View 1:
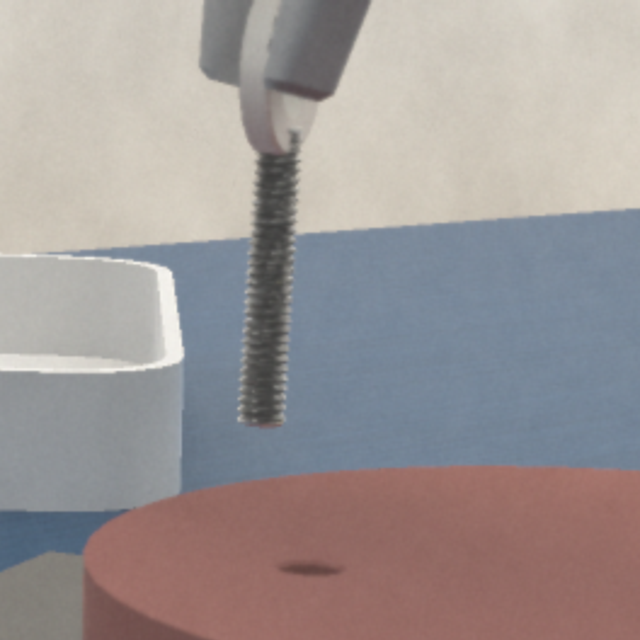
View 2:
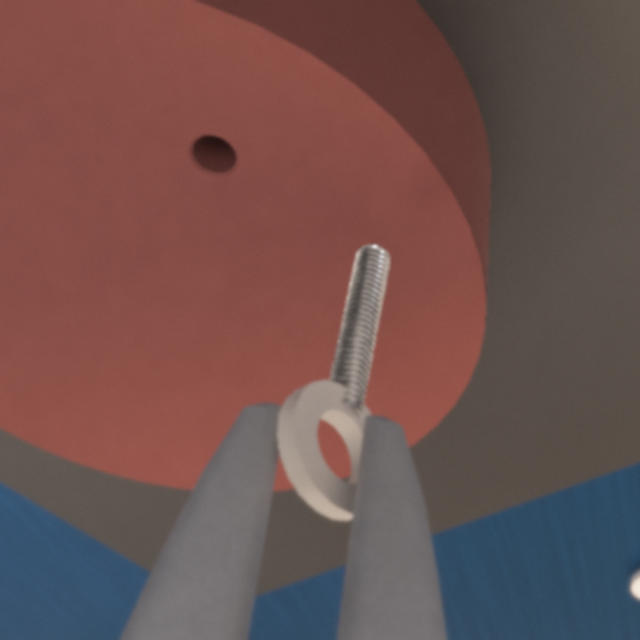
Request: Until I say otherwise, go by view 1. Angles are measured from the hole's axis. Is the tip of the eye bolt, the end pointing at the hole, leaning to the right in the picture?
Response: No
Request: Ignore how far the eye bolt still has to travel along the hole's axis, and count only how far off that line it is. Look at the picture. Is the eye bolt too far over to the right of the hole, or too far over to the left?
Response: left
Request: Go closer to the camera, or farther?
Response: Closer.
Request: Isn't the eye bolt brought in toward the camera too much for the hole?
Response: No
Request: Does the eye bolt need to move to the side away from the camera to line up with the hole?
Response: No
